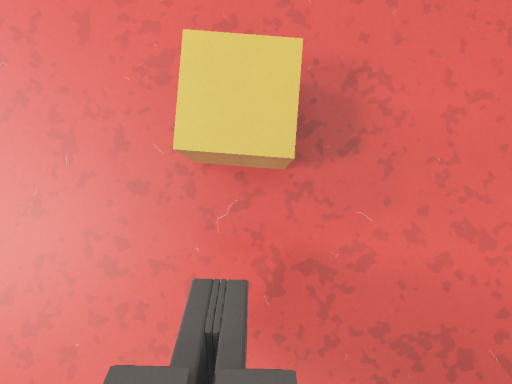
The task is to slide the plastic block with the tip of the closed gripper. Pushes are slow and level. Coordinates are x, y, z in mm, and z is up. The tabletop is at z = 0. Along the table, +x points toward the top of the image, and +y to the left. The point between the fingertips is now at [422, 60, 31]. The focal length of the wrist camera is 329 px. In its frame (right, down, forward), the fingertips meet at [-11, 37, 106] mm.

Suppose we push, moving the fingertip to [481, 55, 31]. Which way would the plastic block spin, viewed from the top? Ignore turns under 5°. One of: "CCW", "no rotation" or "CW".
no rotation
